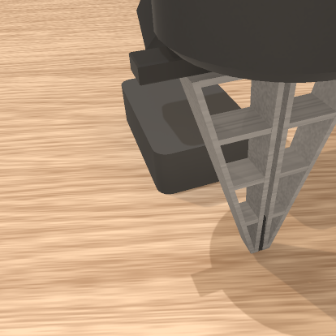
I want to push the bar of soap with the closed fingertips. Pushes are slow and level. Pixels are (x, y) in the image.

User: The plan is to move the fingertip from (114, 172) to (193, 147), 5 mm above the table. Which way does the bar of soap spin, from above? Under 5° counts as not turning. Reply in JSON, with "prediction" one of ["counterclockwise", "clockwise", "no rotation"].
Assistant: {"prediction": "counterclockwise"}
